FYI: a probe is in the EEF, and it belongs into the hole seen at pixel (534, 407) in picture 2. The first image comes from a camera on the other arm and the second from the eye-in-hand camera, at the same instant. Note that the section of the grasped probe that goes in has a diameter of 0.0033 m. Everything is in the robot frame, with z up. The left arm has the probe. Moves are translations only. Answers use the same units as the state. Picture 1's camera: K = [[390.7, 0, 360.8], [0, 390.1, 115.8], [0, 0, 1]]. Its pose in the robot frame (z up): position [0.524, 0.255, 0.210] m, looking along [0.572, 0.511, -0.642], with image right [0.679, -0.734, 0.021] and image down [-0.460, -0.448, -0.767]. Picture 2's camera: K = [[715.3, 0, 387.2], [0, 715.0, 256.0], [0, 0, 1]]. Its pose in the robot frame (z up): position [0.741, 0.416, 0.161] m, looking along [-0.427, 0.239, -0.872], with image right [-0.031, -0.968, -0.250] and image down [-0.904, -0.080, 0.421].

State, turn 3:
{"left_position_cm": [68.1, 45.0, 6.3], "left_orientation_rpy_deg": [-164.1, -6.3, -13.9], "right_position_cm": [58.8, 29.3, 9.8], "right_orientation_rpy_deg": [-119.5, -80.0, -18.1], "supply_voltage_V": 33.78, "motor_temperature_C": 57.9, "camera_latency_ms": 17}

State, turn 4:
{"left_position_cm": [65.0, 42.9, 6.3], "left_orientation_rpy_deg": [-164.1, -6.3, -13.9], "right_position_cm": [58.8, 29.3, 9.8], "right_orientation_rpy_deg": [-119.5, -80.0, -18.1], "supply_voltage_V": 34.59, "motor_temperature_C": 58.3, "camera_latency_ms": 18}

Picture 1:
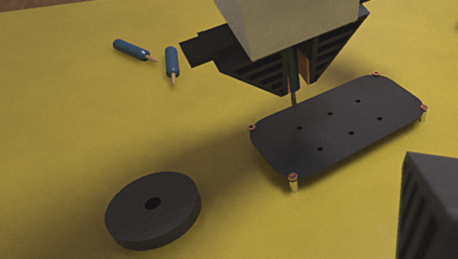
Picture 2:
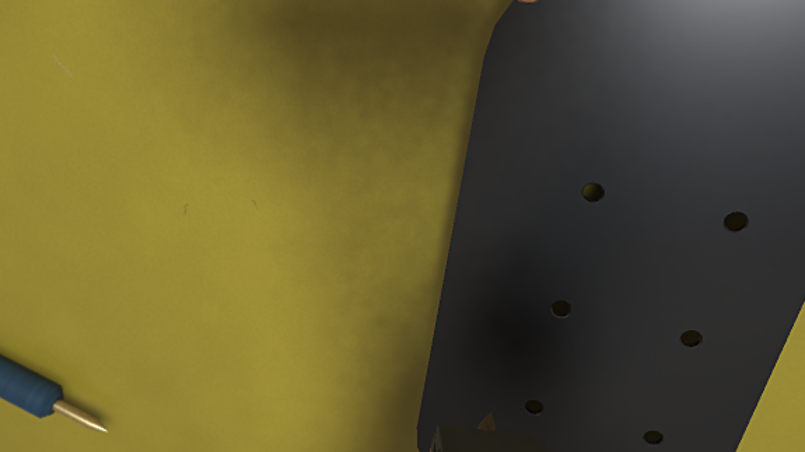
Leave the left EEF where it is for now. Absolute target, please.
[65.0, 42.9, 6.3]
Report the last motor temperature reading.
58.3 C
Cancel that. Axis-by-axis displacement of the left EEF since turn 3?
[-3.1, -2.1, 0.0]
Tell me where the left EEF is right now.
[65.0, 42.9, 6.3]
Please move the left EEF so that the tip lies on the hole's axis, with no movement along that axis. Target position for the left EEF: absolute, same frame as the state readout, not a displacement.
[64.6, 42.1, 6.3]
